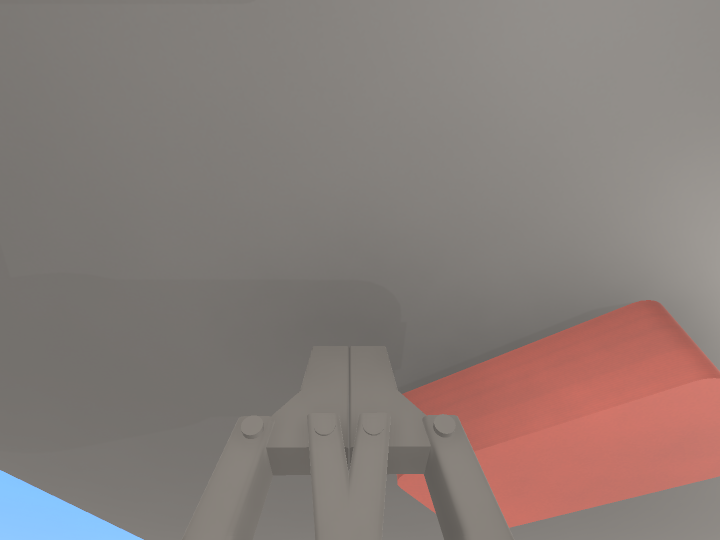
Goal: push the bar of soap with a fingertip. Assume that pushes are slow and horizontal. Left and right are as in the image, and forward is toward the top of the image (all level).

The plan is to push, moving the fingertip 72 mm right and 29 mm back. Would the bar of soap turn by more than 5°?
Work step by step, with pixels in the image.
The push goes from [349, 361] to [578, 417].
In the image, it goes mostly right.
The center of mass is at [549, 433].
The push's line passes above the center of mass.
Pushing right, above the center of mass, turns it clockwise.
Answer: Yes
